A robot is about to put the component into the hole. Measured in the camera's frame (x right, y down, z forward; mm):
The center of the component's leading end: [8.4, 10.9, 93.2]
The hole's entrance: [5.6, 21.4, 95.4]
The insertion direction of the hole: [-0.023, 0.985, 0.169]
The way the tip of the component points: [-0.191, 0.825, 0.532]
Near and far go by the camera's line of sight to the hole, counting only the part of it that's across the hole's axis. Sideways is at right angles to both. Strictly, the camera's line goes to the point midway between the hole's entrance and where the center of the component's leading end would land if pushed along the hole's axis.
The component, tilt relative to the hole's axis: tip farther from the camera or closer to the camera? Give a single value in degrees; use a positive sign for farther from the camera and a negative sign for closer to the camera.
22

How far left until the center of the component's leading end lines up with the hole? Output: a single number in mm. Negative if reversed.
3

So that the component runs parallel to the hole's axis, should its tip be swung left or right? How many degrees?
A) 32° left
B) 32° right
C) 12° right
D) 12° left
C
